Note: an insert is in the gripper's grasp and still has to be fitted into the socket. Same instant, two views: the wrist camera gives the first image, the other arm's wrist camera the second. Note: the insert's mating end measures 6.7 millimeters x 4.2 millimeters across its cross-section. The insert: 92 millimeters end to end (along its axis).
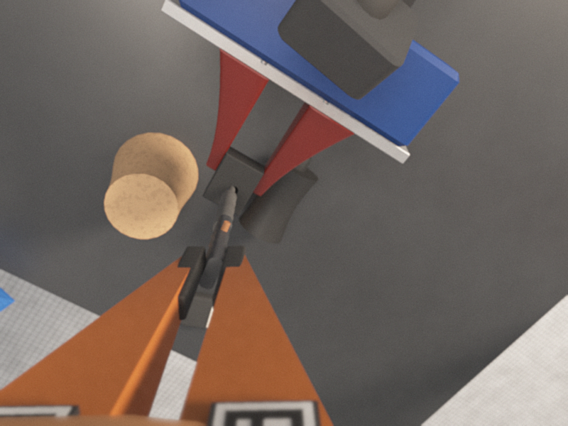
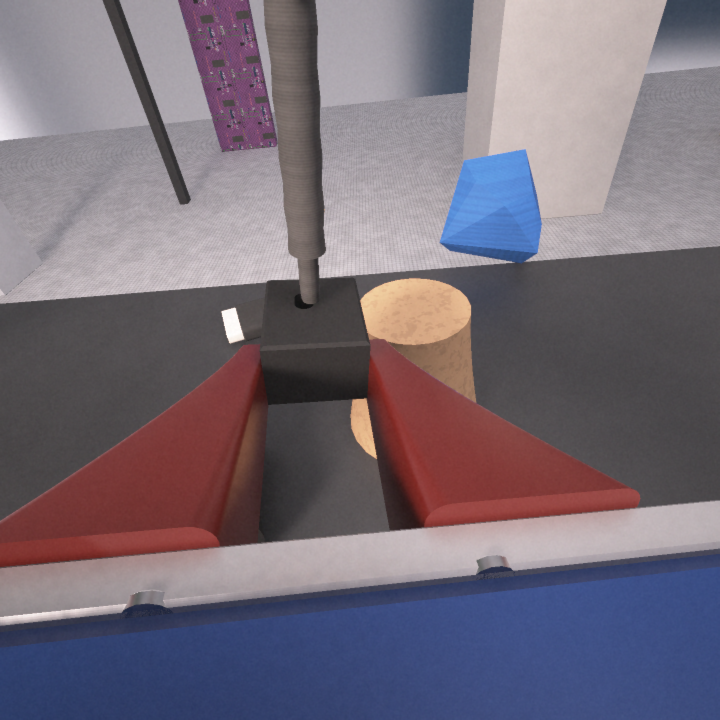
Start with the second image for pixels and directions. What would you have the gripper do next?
Tilt the insert's back end 3 deg away from the viewer, pivoting on its leading end. Twist it 6 deg clockwise, as seen from its back end. Shift the insert 1.5 mm to the left. Then slide it straight in.

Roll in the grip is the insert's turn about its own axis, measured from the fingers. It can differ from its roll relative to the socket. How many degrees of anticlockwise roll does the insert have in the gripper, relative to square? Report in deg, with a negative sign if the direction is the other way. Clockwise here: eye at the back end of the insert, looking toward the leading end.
-25
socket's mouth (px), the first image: [233, 192]
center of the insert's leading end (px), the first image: [230, 191]
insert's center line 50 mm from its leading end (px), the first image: [222, 226]
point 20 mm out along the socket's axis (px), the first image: [228, 205]
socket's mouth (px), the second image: [304, 300]
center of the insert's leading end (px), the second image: [310, 296]
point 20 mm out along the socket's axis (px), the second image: [298, 214]
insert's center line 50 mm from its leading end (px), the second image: [290, 9]
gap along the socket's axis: 1.3 mm
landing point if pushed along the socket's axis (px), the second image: [310, 300]
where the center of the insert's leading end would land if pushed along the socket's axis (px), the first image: [230, 190]
